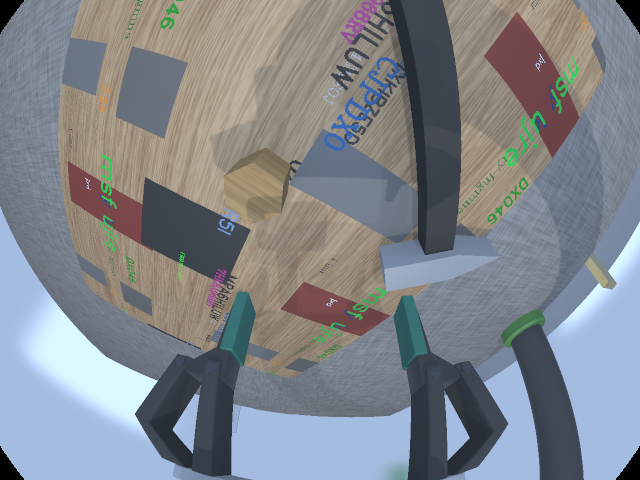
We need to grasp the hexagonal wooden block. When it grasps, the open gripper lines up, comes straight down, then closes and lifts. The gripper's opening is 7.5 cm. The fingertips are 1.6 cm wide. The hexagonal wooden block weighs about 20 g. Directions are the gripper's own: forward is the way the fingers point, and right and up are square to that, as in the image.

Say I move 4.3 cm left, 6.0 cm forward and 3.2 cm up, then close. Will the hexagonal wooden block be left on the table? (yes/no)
no

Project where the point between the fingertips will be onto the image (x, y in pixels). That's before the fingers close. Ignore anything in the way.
(258, 194)
